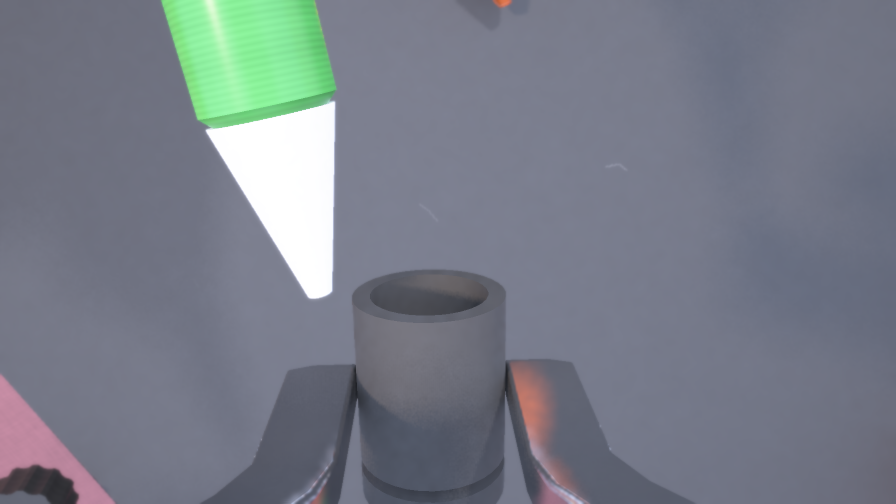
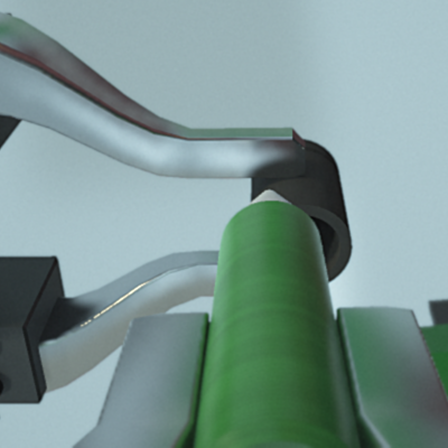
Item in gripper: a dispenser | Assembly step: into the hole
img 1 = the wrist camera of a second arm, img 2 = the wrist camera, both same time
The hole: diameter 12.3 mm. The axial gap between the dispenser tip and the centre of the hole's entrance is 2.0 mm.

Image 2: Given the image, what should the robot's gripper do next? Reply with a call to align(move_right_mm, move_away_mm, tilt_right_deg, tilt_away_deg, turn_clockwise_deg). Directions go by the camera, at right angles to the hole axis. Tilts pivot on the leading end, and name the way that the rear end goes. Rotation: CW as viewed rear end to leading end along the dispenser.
align(4.3, 10.6, -1, 11, 0)
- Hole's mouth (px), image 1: x=429, y=293
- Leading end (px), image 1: x=320, y=293
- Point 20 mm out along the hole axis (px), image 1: x=424, y=96
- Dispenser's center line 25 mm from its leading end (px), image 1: x=246, y=25
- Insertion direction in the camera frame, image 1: [0.01, 0.96, 0.29]
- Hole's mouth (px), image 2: x=300, y=249
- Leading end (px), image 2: x=269, y=197
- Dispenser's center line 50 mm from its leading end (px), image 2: x=275, y=400
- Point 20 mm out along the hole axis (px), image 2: x=307, y=335
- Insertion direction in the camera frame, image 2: [-0.03, -0.47, 0.88]
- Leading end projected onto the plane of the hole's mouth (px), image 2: x=269, y=190
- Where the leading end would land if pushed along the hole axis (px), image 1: x=321, y=312
